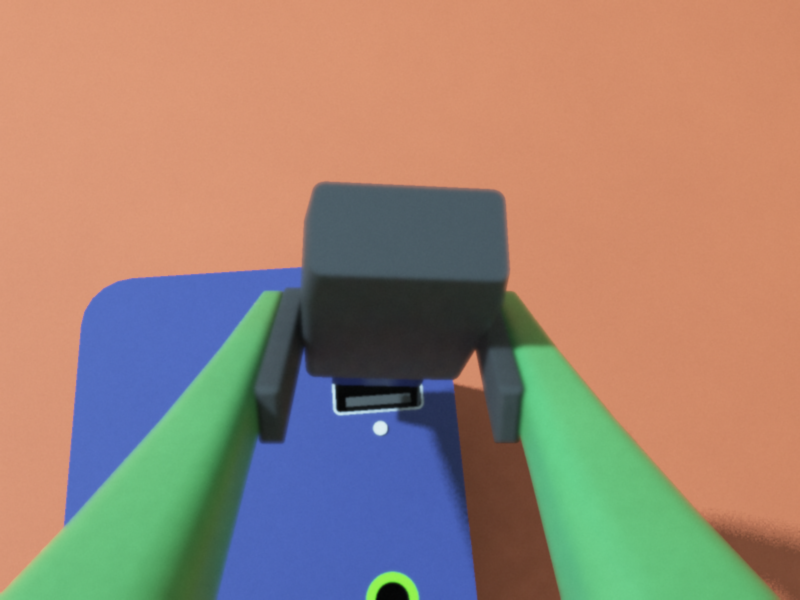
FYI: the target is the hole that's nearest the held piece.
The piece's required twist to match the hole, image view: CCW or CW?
CCW

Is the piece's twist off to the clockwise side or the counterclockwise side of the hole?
clockwise

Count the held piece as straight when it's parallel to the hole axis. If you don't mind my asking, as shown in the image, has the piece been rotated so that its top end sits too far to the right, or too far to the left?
Its top end sits 4.6° too far to the right.

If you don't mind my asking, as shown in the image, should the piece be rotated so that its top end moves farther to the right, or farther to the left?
Its top end should move 4.6° farther to the left.
